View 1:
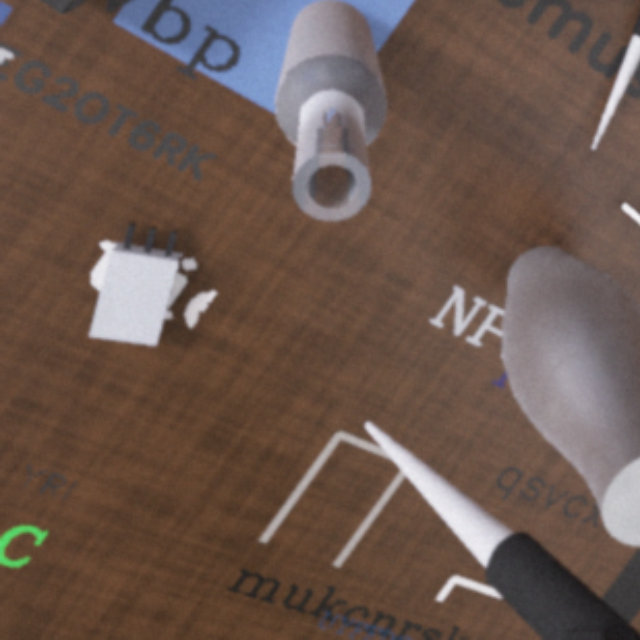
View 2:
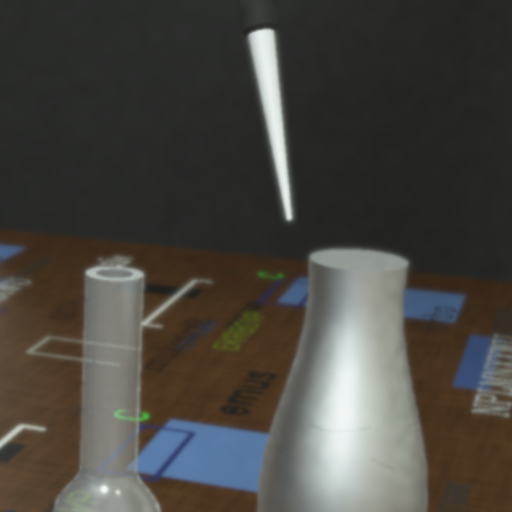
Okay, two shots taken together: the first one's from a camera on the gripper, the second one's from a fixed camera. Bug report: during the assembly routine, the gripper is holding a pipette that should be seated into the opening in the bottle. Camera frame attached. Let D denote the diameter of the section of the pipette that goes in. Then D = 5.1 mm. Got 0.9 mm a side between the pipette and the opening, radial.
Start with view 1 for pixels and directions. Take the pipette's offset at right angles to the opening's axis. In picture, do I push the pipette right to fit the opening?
No

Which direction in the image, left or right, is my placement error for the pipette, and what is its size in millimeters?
Right, 3.7 mm

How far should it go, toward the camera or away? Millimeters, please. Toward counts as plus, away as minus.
+35.9 mm

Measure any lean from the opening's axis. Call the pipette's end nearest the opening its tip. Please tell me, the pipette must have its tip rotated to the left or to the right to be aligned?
To the right.

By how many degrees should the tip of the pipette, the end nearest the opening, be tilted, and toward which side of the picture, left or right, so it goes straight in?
23.2° to the right

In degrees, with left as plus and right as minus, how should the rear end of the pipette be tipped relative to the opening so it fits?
+23.2°

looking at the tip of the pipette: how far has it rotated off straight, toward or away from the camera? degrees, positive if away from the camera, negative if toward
+3.1°
